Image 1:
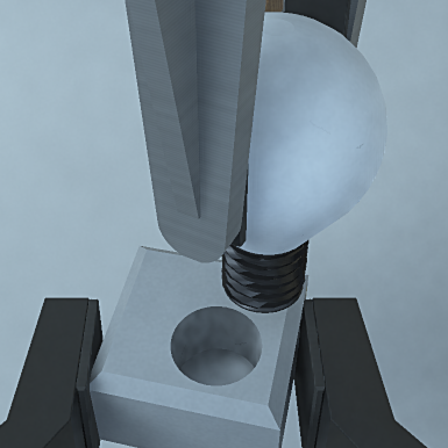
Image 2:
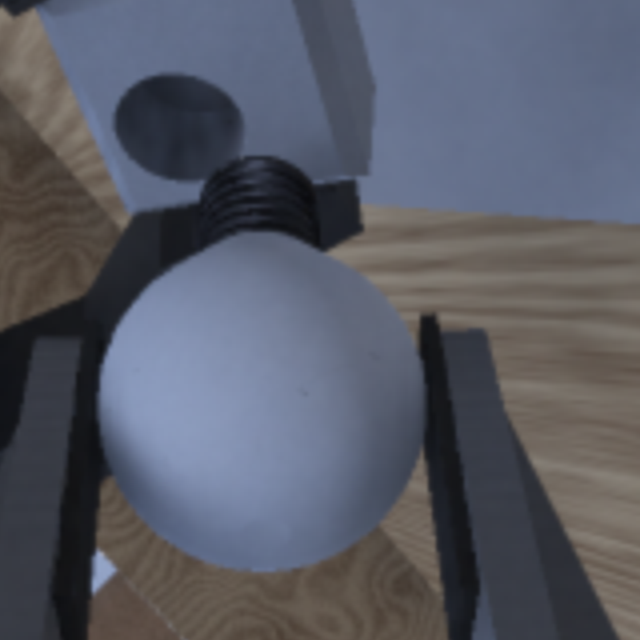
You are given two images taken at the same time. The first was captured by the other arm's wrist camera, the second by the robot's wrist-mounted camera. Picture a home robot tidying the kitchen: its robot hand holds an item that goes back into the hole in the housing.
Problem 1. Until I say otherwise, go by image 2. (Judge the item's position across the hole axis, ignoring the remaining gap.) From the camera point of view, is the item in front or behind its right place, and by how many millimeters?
Behind, 2.0 mm
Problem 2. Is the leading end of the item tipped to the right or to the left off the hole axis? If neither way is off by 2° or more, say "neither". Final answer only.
left
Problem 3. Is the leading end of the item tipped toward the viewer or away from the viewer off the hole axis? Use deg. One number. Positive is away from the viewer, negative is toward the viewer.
3
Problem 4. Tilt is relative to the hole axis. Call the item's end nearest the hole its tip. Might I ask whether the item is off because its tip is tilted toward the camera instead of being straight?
No
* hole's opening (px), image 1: (216, 344)
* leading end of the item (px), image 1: (262, 283)
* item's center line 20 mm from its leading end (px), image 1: (267, 194)
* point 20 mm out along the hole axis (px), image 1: (213, 273)
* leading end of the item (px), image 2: (258, 201)
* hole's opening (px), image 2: (180, 129)
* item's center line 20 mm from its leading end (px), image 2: (260, 319)
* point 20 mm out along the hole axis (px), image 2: (155, 243)
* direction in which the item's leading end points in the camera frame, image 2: [-0.02, -0.71, 0.70]
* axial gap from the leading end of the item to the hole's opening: 7.7 mm
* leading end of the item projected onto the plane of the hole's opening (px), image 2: (264, 159)
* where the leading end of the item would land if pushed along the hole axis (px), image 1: (261, 310)
